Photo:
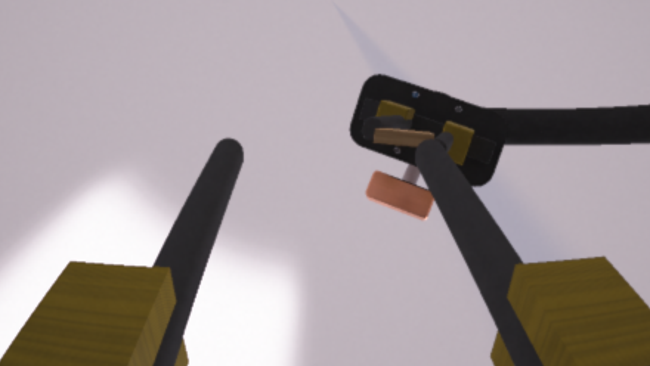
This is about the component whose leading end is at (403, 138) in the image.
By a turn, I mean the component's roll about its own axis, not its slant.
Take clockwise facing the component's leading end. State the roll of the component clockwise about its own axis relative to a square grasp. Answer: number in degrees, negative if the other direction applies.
-13
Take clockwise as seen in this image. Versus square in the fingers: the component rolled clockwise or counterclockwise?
Counterclockwise
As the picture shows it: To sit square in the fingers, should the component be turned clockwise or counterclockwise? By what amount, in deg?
Clockwise, 13°
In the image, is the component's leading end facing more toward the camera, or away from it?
Toward
